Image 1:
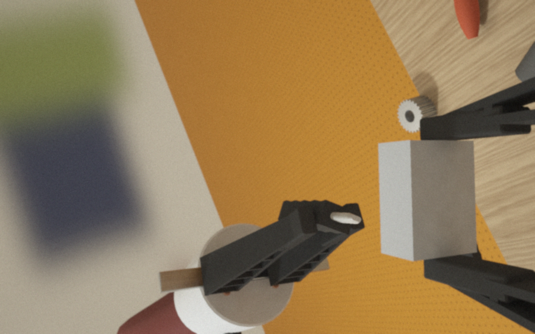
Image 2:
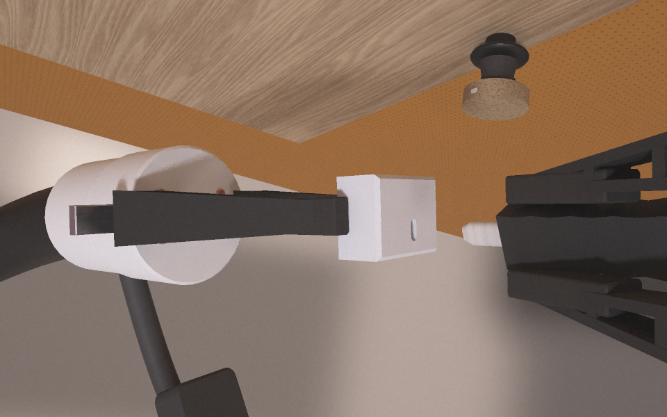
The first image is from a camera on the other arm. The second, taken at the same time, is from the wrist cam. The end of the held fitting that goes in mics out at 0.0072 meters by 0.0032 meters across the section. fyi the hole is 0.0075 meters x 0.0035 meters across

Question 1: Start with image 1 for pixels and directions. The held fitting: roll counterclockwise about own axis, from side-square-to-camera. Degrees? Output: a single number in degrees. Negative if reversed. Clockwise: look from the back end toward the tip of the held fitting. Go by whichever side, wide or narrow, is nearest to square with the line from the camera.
15
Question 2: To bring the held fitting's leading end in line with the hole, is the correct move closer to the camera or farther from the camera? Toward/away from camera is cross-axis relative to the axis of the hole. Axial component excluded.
Closer
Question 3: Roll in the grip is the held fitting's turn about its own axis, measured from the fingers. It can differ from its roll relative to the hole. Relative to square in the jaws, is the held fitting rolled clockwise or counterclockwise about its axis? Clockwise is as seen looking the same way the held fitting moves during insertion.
Counterclockwise
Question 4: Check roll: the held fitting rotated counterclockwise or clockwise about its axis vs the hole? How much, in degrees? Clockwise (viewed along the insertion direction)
Counterclockwise, 22°
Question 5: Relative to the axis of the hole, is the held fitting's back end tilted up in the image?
No
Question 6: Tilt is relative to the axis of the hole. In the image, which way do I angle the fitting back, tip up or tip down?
Tip down
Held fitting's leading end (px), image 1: (356, 218)
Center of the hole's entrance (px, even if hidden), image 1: (397, 191)
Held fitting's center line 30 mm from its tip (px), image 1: (318, 216)
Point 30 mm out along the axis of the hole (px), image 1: (347, 188)
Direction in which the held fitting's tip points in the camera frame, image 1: [0.41, -0.08, -0.91]
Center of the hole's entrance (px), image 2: (413, 230)
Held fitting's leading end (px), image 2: (464, 233)
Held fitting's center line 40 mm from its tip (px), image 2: (614, 237)
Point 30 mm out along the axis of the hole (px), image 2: (499, 231)
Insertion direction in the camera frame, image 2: [-0.76, 0.01, 0.65]
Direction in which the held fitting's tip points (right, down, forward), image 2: [-0.72, 0.01, 0.69]
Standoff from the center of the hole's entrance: 24.5 mm
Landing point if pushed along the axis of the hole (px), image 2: (394, 231)
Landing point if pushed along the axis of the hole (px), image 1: (398, 225)
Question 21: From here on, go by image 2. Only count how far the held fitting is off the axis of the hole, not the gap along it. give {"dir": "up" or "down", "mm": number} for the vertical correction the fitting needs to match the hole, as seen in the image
{"dir": "up", "mm": 0.7}
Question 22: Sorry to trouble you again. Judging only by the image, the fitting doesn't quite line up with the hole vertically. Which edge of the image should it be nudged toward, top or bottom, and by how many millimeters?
Top, 0.7 mm
